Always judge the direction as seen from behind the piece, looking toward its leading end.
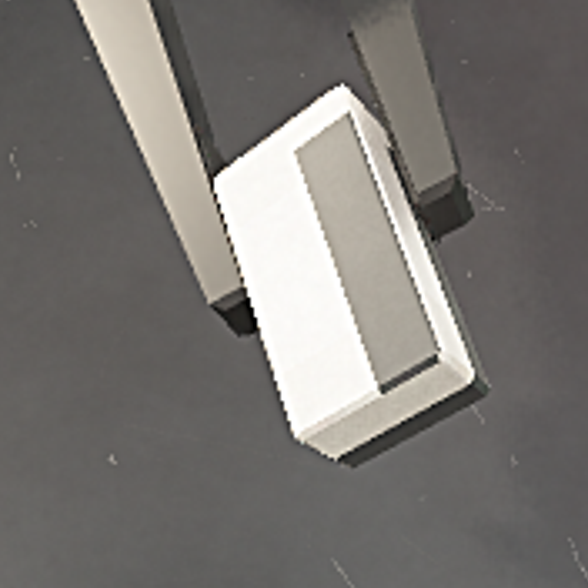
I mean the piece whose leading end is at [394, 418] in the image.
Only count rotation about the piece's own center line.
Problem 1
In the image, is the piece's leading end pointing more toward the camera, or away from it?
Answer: Toward

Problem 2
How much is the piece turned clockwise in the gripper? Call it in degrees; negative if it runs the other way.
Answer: 10

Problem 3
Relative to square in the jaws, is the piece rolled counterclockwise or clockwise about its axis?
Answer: Clockwise
